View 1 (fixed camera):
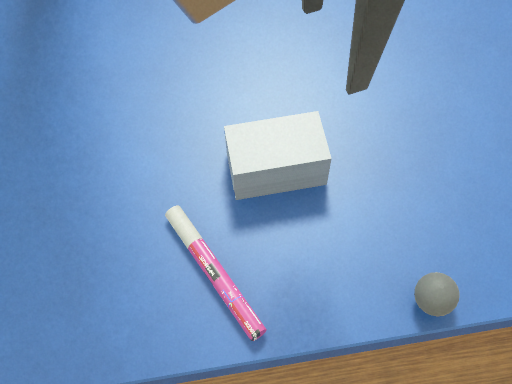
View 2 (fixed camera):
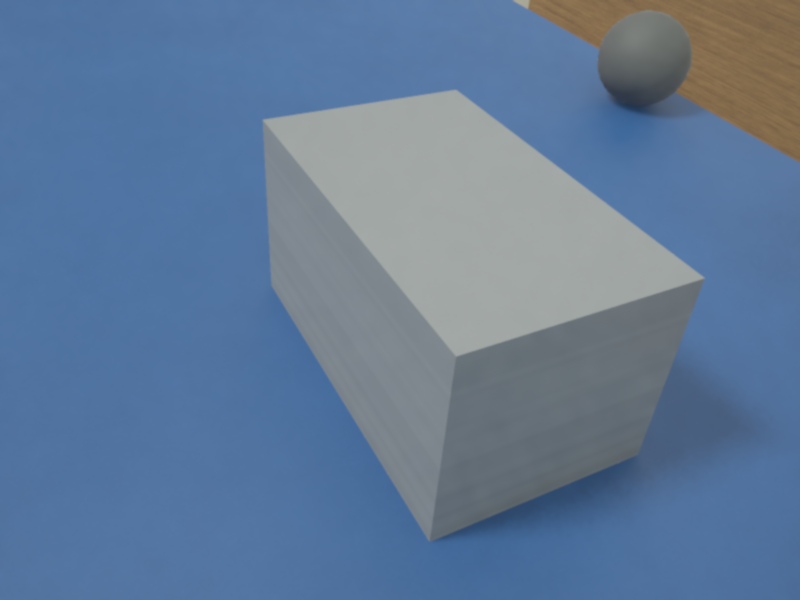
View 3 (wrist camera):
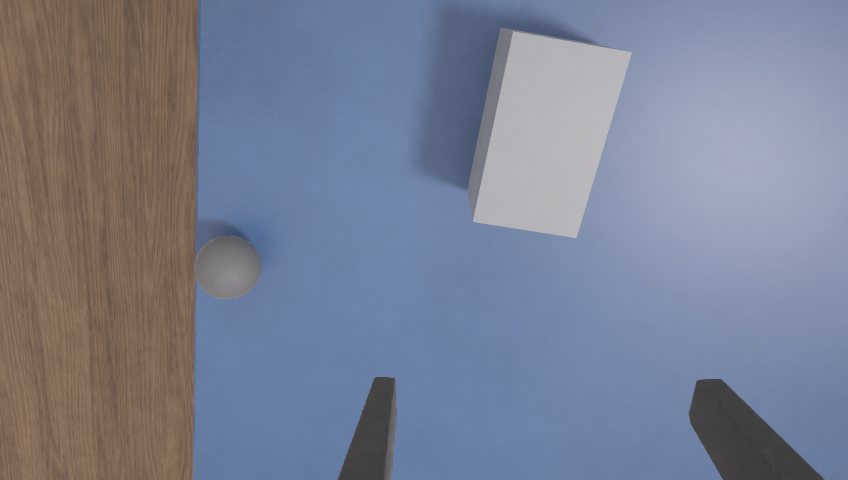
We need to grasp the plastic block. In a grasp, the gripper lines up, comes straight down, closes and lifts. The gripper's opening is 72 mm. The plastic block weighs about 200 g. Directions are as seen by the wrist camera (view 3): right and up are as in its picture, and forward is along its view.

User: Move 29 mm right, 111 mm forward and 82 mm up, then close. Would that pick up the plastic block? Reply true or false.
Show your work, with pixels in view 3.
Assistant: Open fingertips: [472, 143] and [632, 143]
Their height above the table: 54 mm
Way in: clear.
Between the pads: nothing. They close 6 mm short of it.
Answer: false

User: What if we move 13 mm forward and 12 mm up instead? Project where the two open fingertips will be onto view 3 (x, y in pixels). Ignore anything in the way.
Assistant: [398, 339] and [668, 340]

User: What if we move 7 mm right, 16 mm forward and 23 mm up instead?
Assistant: [424, 295] and [688, 296]

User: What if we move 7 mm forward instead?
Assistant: [397, 388] and [679, 390]

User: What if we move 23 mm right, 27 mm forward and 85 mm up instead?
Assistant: [478, 83] and [724, 82]

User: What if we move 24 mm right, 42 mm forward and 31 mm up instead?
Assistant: [477, 263] and [701, 263]

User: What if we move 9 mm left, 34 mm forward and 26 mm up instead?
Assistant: [373, 280] and [608, 281]

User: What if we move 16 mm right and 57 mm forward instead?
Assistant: [449, 349] and [655, 350]
